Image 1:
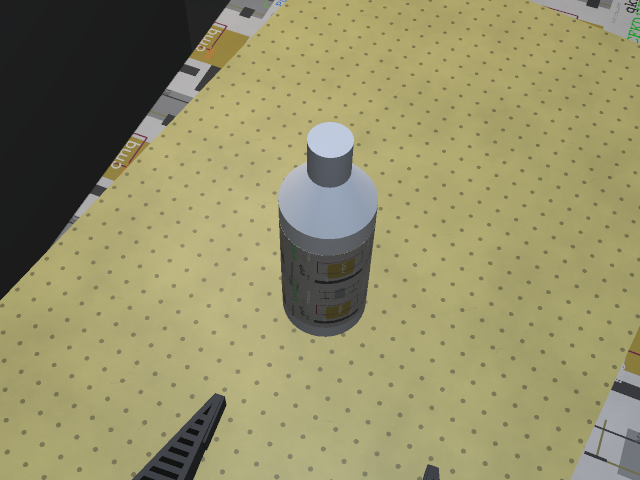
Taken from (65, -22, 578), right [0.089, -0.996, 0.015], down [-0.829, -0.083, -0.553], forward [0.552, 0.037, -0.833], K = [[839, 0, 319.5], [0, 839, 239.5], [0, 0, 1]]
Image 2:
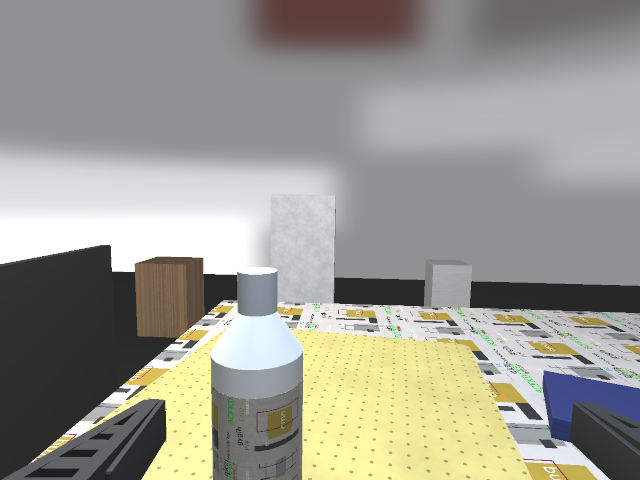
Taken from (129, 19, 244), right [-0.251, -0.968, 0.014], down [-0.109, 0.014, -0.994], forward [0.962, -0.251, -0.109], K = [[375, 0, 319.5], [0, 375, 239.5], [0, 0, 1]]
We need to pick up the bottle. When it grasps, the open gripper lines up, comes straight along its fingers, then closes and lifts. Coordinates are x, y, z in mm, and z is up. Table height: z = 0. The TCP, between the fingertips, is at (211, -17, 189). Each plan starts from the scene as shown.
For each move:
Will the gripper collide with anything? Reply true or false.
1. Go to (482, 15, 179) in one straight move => true
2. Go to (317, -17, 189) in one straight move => false
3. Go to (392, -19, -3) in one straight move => true
